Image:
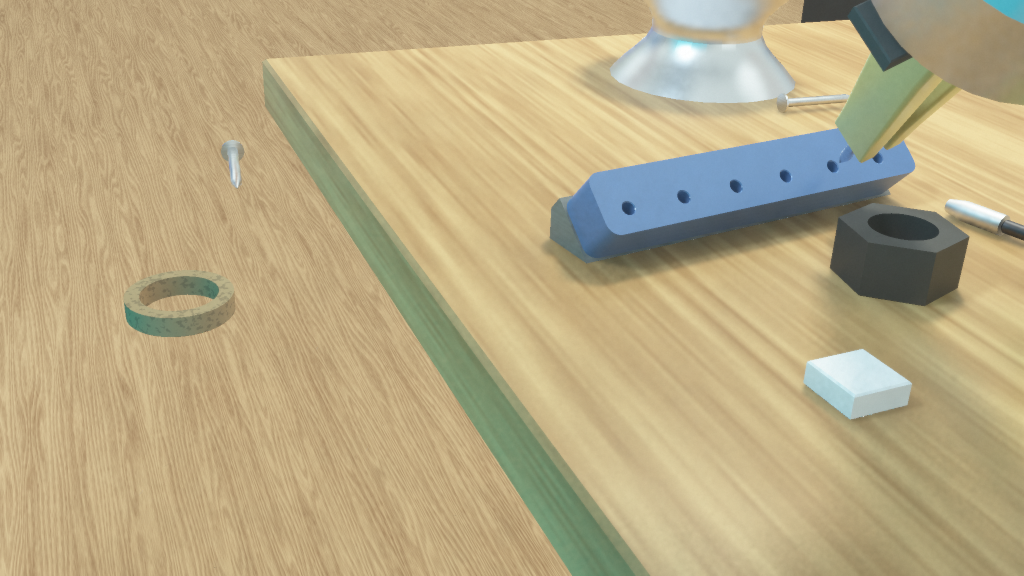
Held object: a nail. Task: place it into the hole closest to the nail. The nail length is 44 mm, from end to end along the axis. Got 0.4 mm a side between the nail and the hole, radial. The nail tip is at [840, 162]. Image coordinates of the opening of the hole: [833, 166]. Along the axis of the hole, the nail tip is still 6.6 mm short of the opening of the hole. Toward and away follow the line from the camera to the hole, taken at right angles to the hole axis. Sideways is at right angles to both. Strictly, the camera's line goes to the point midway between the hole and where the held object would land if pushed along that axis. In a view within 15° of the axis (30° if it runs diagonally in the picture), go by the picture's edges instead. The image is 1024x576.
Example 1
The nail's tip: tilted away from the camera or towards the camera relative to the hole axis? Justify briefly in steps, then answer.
If it were straight, the nail would be seen about 48° from end-on
It's seen about 27° from end-on
Its tail end leans 48 - 27 = 21° towards the camera, so its tip points away from the camera
Answer: away

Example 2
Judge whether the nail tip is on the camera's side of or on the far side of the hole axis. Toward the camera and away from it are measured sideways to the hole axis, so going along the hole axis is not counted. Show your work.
Tip at [840, 162], hole at [833, 166]
Gap along the axis ≈ 6.6 mm
Pushed straight in, it lands at [830, 170]
Its miss has a component of 4.8 px towards the camera
Scale that way ≈ 1.76 px/mm
Offset = 4.8 / 1.76 = 2.7 mm
Answer: camera's side

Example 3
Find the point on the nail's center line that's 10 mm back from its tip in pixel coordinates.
[848, 152]

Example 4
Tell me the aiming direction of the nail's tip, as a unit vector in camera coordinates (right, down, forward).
[-0.03, 0.25, 0.97]
